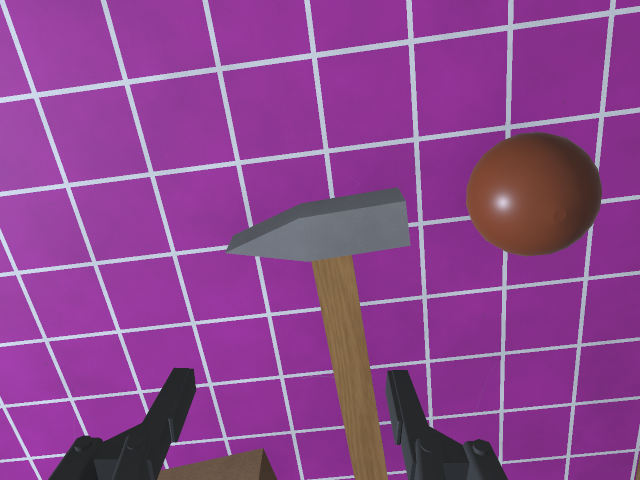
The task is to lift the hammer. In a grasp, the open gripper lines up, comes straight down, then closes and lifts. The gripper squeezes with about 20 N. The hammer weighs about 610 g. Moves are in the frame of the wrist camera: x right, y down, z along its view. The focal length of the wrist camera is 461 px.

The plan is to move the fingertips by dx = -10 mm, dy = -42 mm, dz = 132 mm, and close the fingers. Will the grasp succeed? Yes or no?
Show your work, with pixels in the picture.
Open fingertips: (235, 253) and (342, 254)
Their height above the table: 7 mm
Way in: a finger hits the hammer at (343, 270).
Answer: No
